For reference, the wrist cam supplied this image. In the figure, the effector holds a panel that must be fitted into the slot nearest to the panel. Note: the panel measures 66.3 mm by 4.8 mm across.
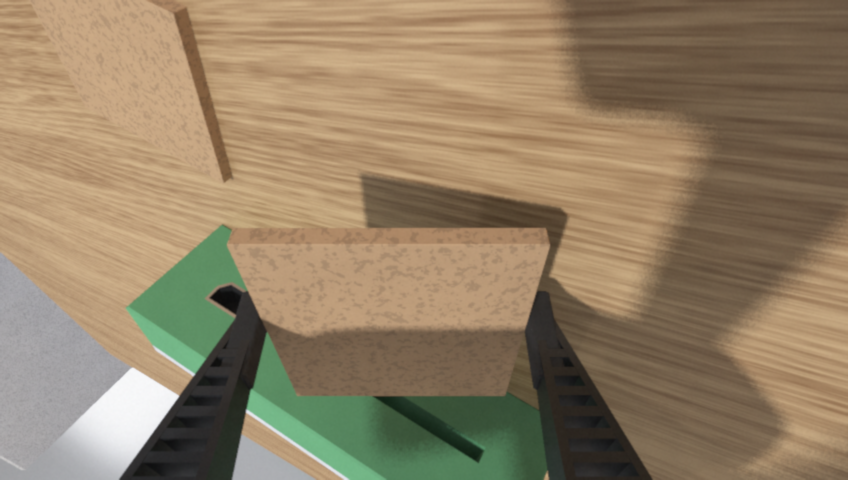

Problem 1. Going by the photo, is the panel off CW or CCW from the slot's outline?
It's off 30° CCW.

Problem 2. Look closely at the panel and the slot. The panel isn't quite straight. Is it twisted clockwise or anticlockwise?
anticlockwise

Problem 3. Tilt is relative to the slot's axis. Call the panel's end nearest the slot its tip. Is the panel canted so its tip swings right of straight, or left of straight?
Right

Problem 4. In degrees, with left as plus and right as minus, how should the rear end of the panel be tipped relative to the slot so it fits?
-8°

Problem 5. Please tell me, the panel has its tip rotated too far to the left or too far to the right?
Too far to the right.

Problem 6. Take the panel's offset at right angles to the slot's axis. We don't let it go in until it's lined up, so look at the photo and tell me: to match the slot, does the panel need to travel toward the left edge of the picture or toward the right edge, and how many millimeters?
Toward the right edge, 2 mm

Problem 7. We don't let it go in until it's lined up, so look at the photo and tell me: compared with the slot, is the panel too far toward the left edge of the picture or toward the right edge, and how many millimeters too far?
Toward the left edge, 2 mm

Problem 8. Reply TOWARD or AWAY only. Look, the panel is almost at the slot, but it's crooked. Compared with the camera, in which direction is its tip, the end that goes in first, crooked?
TOWARD

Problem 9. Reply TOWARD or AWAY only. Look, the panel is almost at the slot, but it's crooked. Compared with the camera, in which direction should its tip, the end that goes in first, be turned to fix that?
AWAY

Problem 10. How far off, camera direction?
5 mm too close to the camera.
